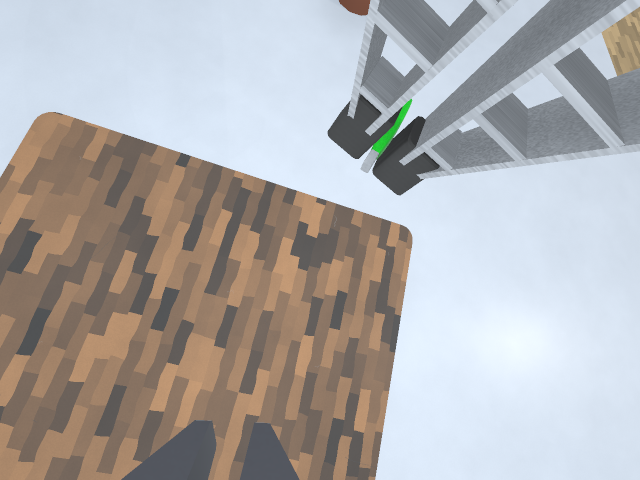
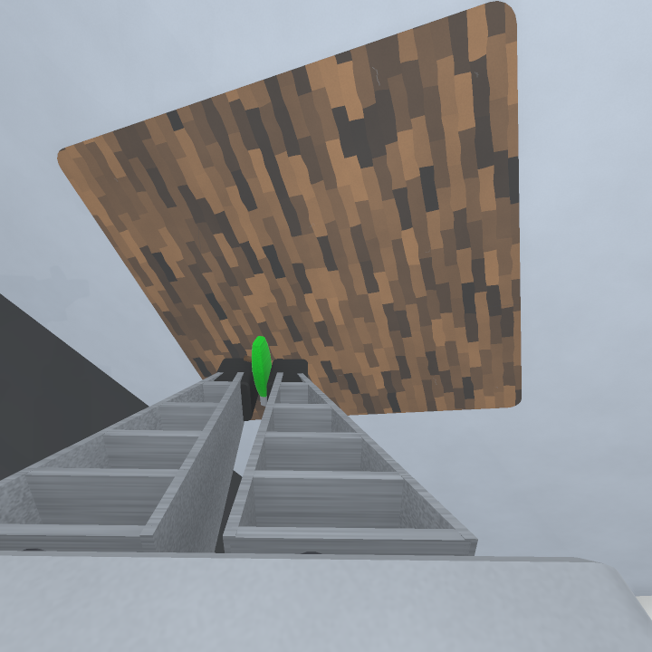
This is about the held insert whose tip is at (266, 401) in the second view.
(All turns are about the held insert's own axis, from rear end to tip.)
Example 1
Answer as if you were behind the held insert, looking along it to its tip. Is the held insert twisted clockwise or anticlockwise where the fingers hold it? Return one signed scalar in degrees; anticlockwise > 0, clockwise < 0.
-18

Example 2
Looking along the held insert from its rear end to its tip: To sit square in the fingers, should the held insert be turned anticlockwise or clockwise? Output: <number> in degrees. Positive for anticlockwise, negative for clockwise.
18
